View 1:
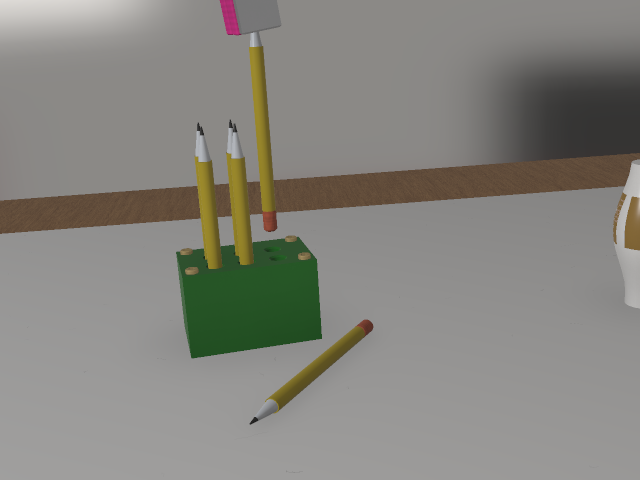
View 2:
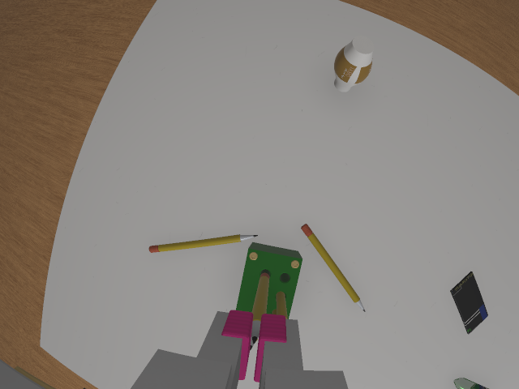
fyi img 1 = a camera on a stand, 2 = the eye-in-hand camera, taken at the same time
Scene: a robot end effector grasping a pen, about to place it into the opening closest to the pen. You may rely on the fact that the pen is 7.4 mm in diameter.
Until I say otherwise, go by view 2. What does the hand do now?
It's lined up and straight, so push it straight in.
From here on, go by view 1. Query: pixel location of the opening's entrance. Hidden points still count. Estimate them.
(272, 249)
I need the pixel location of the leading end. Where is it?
(270, 230)
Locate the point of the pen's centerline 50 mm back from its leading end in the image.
(263, 139)
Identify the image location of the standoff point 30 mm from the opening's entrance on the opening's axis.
(268, 196)
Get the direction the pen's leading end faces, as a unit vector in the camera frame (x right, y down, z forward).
[0.06, 0.96, 0.28]
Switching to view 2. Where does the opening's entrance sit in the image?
(265, 274)
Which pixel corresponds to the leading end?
(264, 277)
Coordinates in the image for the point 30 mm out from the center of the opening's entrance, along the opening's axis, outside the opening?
(263, 283)
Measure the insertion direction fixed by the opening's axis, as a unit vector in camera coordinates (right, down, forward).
[0.06, 0.08, 1.00]
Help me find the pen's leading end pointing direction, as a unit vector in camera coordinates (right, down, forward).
[0.07, 0.08, 0.99]
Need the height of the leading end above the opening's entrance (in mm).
10.8 mm
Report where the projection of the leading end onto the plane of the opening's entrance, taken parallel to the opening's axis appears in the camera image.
(265, 273)
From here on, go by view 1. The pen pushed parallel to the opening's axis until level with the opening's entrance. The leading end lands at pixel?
(272, 249)
